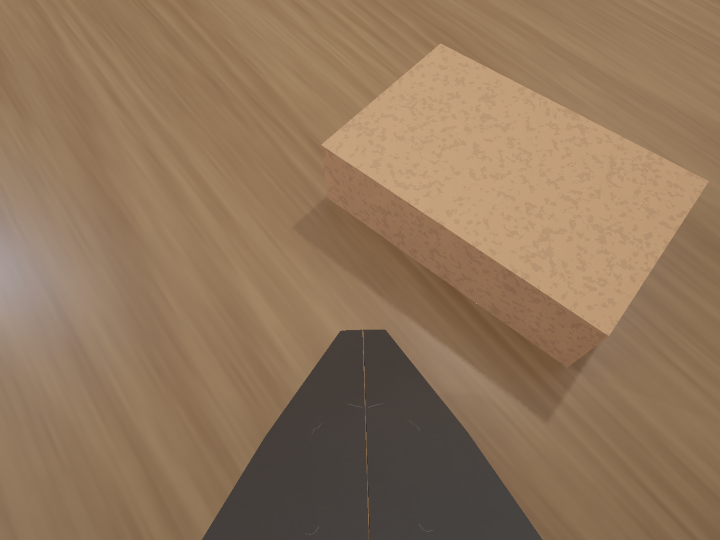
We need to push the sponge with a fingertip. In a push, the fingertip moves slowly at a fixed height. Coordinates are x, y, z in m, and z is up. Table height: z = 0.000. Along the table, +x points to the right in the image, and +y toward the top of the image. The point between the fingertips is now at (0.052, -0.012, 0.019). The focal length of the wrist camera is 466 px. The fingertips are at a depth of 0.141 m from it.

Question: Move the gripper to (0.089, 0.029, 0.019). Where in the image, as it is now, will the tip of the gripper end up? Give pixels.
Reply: (468, 220)

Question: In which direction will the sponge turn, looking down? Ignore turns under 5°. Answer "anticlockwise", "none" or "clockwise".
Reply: none

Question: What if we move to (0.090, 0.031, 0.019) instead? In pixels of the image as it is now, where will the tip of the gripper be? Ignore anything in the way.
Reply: (470, 216)

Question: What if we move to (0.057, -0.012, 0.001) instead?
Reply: (376, 354)

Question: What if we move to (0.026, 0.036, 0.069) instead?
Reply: (255, 89)
